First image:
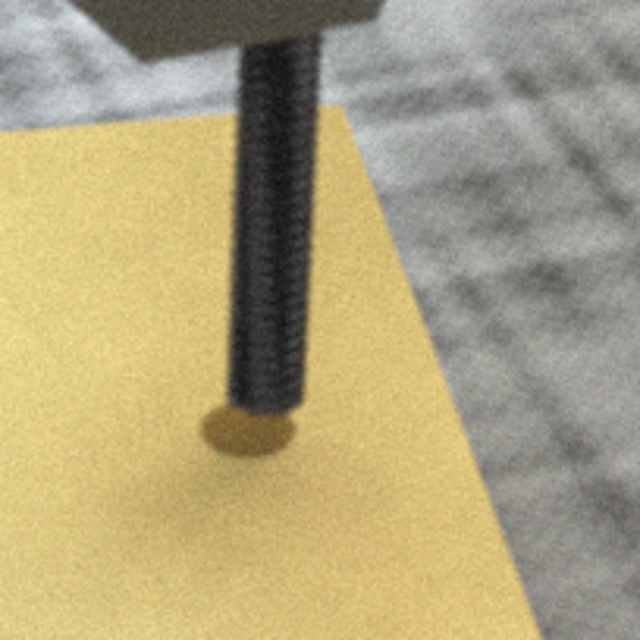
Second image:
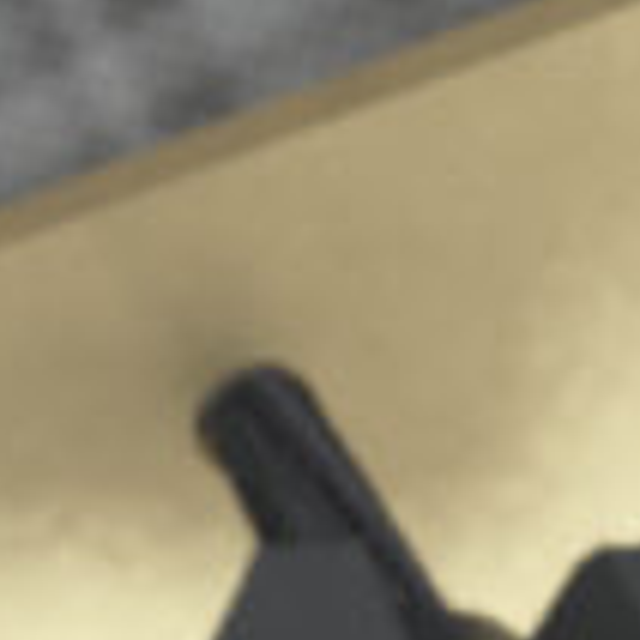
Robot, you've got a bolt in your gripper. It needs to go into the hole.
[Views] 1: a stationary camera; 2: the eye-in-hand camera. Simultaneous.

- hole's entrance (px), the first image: (247, 429)
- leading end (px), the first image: (264, 398)
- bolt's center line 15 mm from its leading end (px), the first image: (273, 212)
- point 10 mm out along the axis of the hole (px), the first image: (249, 314)
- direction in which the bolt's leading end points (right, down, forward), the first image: [-0.04, 0.87, 0.49]
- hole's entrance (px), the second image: (256, 421)
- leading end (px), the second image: (260, 418)
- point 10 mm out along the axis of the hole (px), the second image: (310, 488)
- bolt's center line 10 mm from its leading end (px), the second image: (298, 485)
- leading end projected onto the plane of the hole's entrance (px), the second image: (248, 403)
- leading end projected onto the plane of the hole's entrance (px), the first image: (264, 426)
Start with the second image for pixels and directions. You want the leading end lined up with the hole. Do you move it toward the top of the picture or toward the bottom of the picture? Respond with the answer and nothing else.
down
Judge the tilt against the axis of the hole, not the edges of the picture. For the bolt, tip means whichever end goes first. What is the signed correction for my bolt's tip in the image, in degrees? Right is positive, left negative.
-5°
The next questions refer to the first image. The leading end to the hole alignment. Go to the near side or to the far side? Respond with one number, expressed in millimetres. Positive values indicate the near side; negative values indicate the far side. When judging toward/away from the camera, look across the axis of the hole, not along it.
0
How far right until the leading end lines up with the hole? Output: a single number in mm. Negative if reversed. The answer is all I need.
-1
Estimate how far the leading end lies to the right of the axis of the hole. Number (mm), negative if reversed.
1
